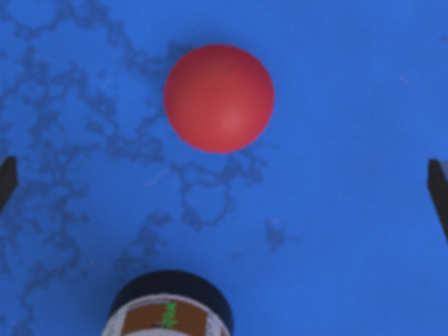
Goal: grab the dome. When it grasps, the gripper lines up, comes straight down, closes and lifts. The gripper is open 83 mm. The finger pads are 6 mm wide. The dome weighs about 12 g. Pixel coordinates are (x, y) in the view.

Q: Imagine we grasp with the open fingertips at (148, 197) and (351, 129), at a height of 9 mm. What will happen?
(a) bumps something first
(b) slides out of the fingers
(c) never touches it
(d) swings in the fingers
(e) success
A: c
